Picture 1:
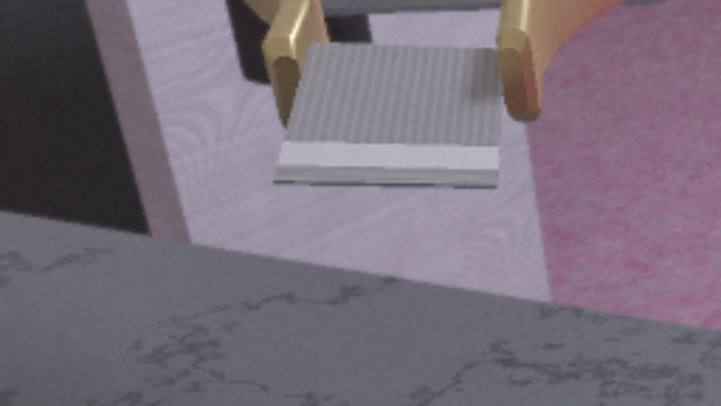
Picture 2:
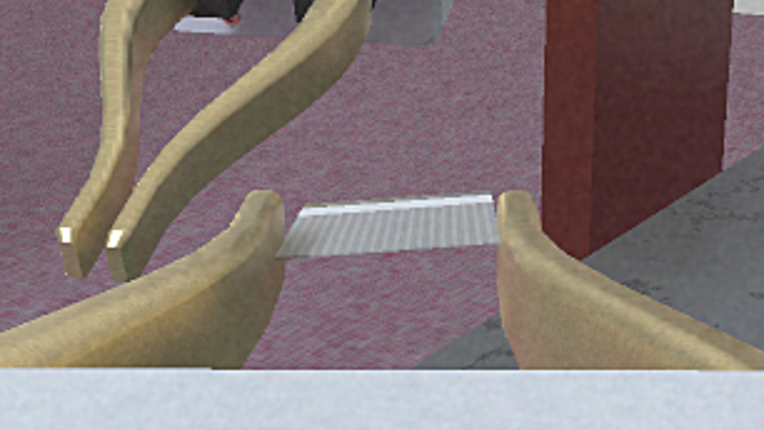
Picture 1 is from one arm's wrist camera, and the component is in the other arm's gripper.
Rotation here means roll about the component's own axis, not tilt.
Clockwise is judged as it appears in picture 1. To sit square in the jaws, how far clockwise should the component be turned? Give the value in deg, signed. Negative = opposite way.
-4.4
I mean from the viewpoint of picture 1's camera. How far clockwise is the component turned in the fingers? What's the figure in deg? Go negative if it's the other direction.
4.4
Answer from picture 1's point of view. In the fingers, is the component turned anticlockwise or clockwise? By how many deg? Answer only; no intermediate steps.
clockwise, 4.4°
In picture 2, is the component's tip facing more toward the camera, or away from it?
away
